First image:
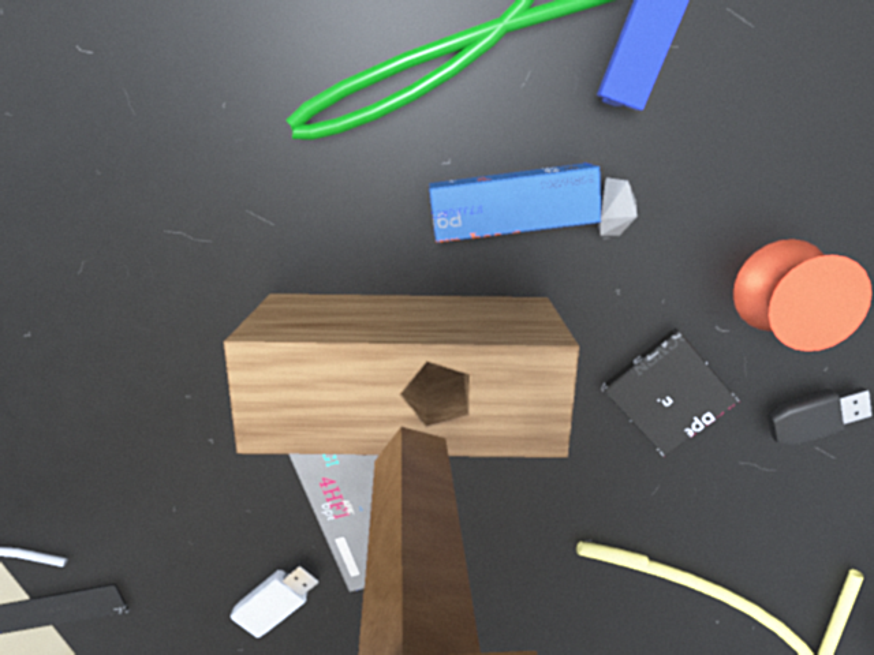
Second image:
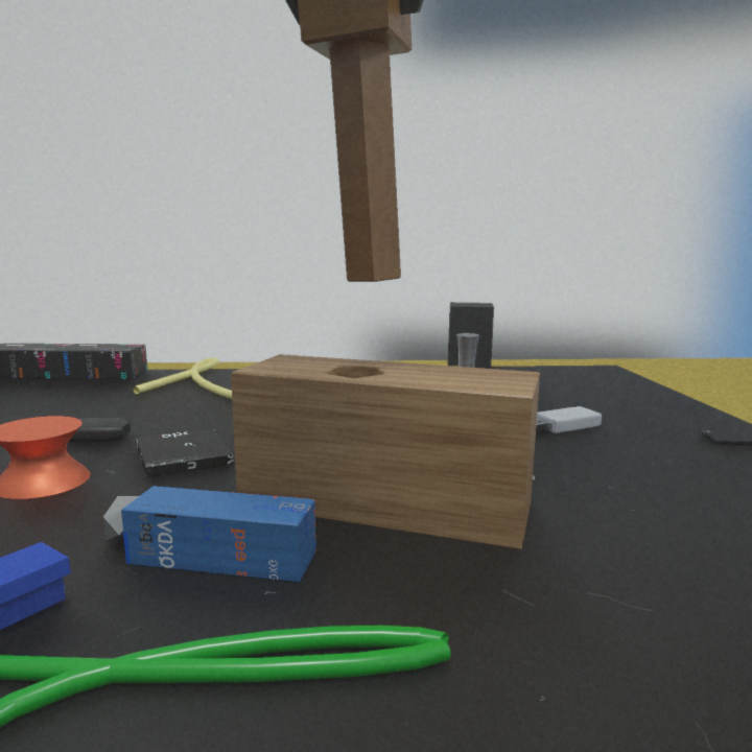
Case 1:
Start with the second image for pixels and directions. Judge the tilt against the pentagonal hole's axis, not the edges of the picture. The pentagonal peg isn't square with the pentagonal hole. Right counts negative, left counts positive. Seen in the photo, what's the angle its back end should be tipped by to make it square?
-4°

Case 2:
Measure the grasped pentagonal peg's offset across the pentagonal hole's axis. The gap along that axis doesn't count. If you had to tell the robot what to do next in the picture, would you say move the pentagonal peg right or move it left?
I'd say move it left.

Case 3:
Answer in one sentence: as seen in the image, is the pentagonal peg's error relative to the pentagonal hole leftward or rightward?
Its error is rightward.

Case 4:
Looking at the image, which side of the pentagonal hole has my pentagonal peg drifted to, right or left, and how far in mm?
Right, 6.7 mm

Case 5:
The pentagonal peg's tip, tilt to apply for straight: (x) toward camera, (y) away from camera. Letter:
x
